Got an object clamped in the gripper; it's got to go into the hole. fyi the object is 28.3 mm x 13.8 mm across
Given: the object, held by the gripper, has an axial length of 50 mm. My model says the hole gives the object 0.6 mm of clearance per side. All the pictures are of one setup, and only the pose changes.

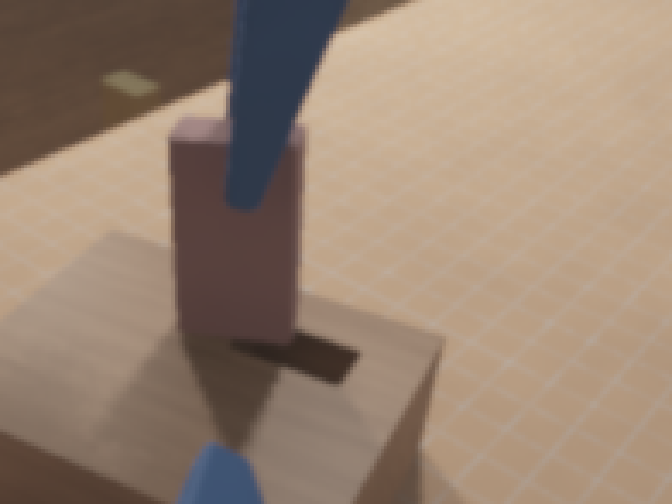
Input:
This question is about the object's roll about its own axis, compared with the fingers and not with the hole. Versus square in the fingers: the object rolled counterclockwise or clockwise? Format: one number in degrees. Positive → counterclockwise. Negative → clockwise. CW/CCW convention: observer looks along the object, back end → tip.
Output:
-13
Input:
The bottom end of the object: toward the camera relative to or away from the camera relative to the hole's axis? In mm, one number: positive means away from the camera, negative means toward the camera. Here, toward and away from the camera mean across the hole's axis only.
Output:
7.5

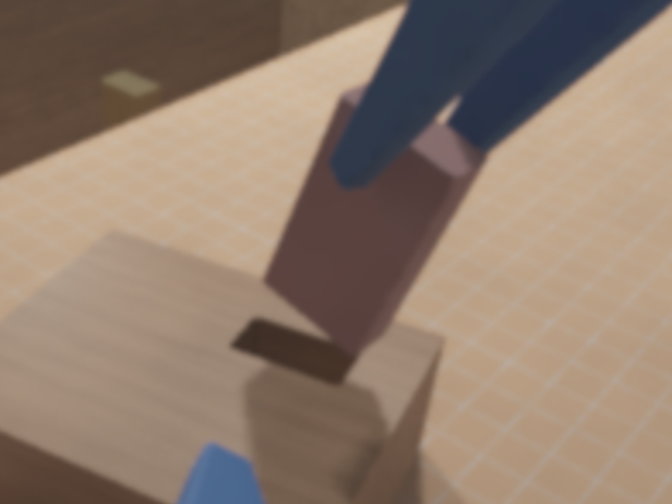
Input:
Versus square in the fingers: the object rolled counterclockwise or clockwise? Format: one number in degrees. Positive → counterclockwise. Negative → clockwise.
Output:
21
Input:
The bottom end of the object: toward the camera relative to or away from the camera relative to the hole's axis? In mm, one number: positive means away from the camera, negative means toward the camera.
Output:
-2.3
